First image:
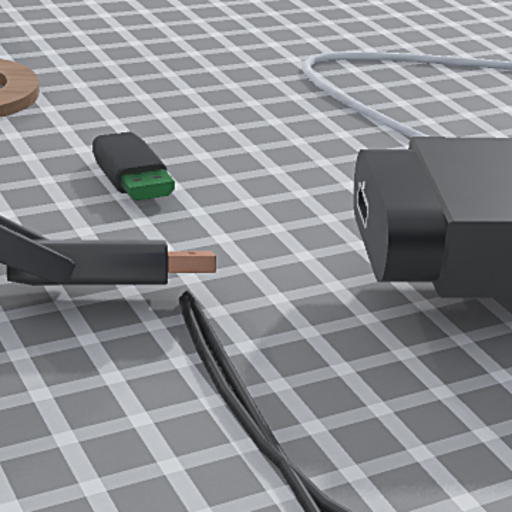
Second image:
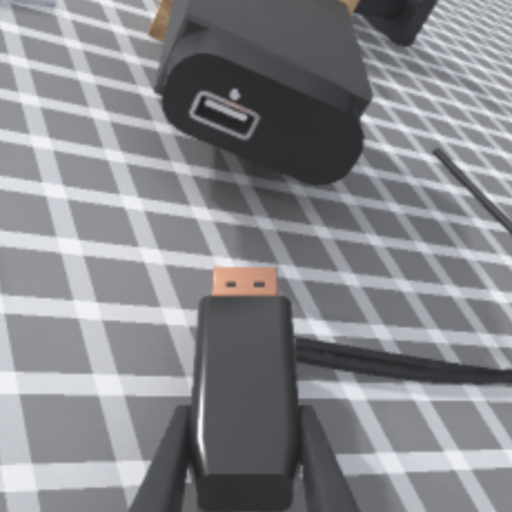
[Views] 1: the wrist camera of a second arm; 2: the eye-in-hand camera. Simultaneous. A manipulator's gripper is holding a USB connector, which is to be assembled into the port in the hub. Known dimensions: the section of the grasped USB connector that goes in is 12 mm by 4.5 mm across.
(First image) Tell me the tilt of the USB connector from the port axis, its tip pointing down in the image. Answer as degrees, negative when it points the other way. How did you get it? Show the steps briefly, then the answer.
Tip at (214, 262)
30 mm back along its center line: (94, 262)
If it were straight, that would be at (94, 262)
The difference has a component of 0.0 px up in the image
At about 4.03 px/mm, that's 0.0 / 4.03 = 0.0 mm
Its back end leans asin(0.0 / 30) = 0° that way
Answer: 0

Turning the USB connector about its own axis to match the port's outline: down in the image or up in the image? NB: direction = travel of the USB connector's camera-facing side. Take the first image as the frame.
Down

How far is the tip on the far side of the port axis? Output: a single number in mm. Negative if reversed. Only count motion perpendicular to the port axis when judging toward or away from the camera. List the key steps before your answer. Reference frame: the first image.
The first image: tip at (214, 262), port at (362, 204)
The second image: tip at (245, 275), port at (224, 115)
Let g be the gap along the axis, d the offset away from the first image's camera, and s the offset downward in the first image
s ≈ 14.6 mm
In the first image it looks 37.3 mm out along the axis: 0.98 g + 0.2 d = 37.3
In the second image it looks 5.4 mm across the axis (right is positive): -0.99 d + 0.12 s = 5.4
Solving: g = 38.8 mm, d = -3.7 mm
Answer: -3.7

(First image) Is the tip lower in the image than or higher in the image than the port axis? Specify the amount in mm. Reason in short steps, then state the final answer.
Tip at (214, 262), port at (362, 204)
Gap along the axis ≈ 38.8 mm
Pushed straight in, it lands at (364, 261)
Its miss has a component of 57.1 px down in the image
Scale that way ≈ 3.91 px/mm
Offset = 57.1 / 3.91 = 14.6 mm
Answer: Lower, 14.6 mm
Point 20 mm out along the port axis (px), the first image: (286, 204)
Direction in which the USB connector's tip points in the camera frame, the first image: [0.99, -0.02, 0.12]
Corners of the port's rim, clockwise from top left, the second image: (202, 93), (256, 116), (246, 136), (192, 114)
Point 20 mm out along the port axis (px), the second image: (222, 160)
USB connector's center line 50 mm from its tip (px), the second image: (244, 487)
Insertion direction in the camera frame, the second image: [-0.01, -0.61, 0.79]
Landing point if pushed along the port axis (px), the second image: (245, 172)
